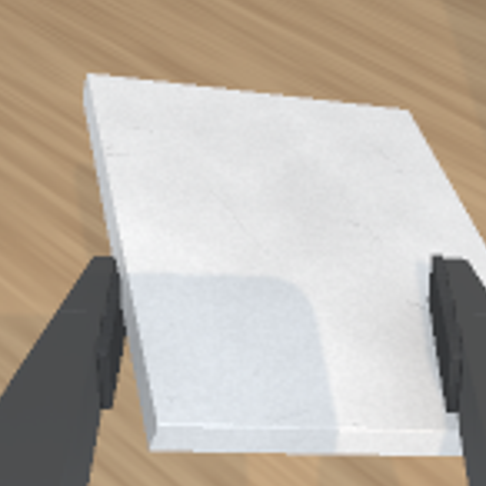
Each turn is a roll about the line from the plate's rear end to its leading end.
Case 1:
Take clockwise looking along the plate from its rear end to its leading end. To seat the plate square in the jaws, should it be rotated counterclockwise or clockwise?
counterclockwise
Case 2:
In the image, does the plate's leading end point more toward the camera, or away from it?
away
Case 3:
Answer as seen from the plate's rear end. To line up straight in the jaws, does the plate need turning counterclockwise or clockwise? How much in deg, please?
counterclockwise, 15 degrees
